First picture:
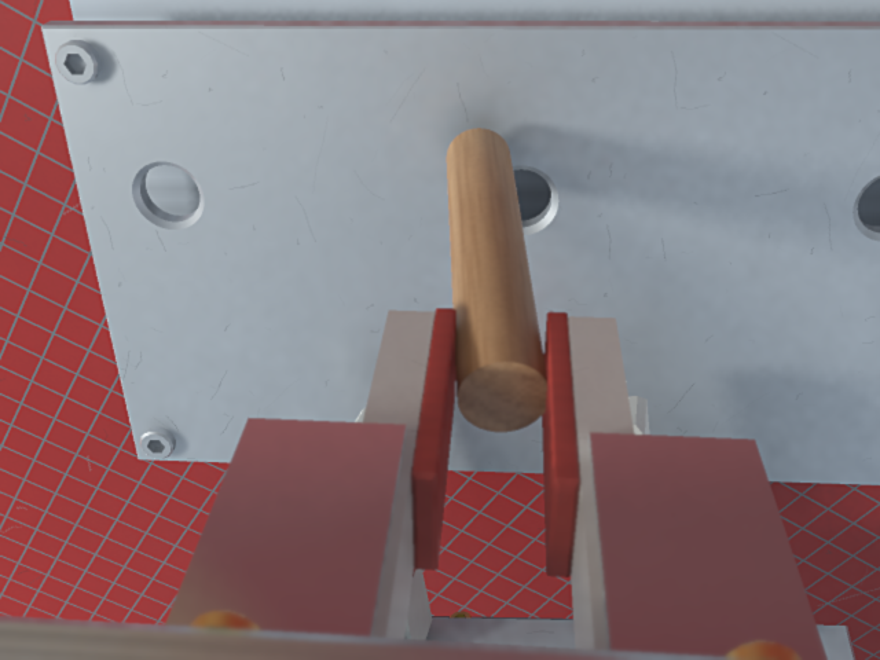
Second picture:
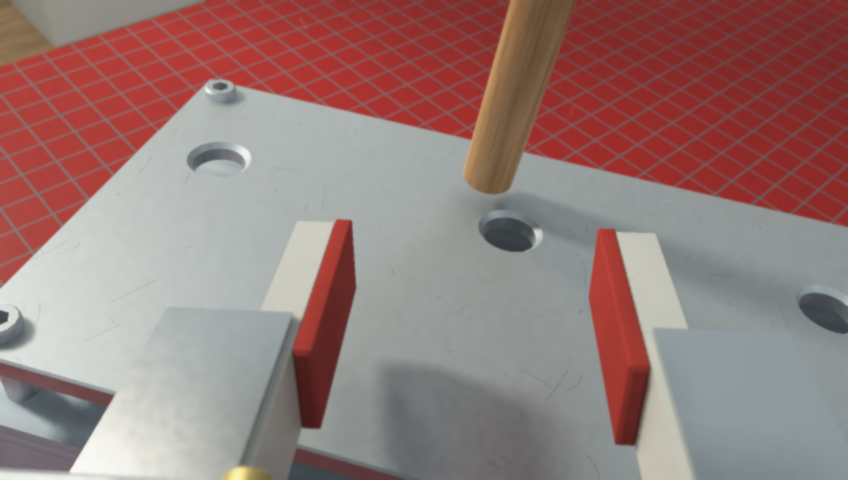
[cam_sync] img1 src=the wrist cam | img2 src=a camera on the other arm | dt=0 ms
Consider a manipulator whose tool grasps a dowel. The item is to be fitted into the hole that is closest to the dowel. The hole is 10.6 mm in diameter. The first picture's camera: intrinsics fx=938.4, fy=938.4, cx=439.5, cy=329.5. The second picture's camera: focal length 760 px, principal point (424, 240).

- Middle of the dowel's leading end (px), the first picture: (478, 157)
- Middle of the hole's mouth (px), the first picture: (520, 201)
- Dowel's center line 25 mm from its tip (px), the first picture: (486, 238)
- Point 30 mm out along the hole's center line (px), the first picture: (520, 283)
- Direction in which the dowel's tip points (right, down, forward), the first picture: [-0.01, -0.60, 0.80]
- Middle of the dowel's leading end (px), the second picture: (487, 176)
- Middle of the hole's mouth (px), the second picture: (510, 230)
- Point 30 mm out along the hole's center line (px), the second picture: (542, 96)
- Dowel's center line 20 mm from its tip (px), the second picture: (512, 97)
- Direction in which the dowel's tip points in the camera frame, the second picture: [-0.17, 0.66, 0.74]
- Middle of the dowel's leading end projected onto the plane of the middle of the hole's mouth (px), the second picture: (484, 194)
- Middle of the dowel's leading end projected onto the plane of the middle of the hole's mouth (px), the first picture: (479, 147)
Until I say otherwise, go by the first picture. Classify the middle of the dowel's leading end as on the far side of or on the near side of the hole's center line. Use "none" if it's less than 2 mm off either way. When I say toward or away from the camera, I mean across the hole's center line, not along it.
Near side
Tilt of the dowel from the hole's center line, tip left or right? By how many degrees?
Left, 5°
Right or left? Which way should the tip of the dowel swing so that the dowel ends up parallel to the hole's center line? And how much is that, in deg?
Right, 5°
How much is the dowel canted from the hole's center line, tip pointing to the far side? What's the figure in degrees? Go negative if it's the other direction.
-6
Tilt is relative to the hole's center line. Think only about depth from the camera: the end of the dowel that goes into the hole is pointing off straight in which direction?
Toward the camera
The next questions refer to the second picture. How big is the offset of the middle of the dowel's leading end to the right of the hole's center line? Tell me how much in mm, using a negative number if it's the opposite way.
-6.7
